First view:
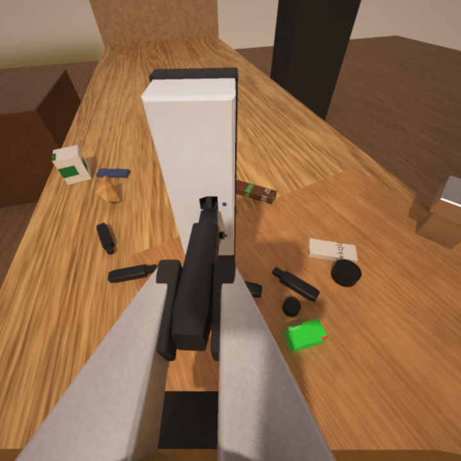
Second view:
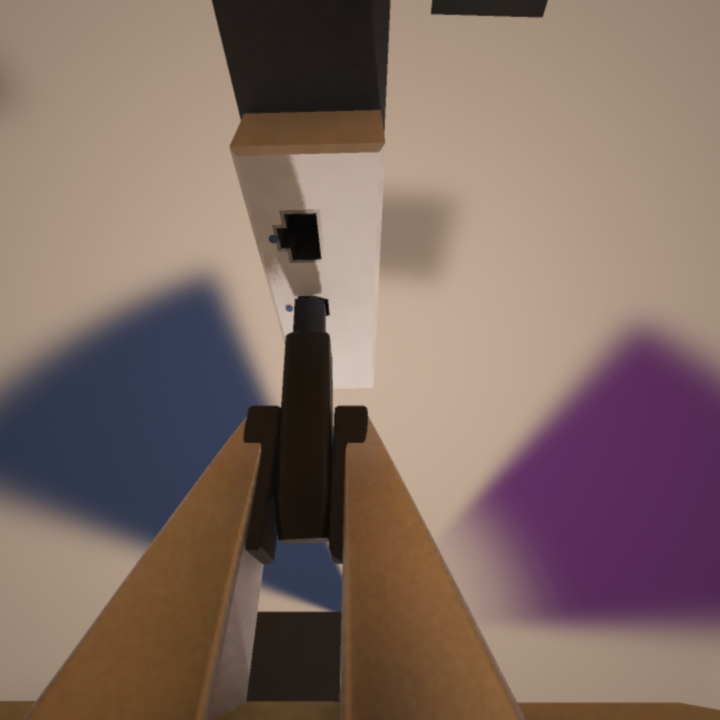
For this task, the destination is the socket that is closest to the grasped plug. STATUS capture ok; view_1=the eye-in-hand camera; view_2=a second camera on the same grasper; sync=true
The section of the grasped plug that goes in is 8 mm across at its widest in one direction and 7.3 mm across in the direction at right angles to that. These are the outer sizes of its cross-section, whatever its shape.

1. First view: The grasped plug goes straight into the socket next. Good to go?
No. Swing the grasped plug's back end 3° to the right and 6° further from the camera, pivoting on its tip. Shift the grasped plug 0.8 mm to the left and 3.6 mm nearer to the camera. Then push it straight in.
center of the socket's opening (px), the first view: (208, 203)
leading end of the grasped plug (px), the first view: (209, 215)
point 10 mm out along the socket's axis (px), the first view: (207, 220)
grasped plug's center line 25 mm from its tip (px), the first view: (202, 259)
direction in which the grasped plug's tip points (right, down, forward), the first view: [0.05, -0.68, 0.73]
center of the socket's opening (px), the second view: (314, 307)
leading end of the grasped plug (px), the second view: (311, 307)
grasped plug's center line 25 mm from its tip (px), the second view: (309, 395)
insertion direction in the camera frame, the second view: [-0.01, -0.80, 0.60]
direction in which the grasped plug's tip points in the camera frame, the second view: [-0.05, -0.86, 0.51]
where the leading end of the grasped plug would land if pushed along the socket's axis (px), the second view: (311, 297)
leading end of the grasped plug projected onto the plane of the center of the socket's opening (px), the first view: (210, 209)
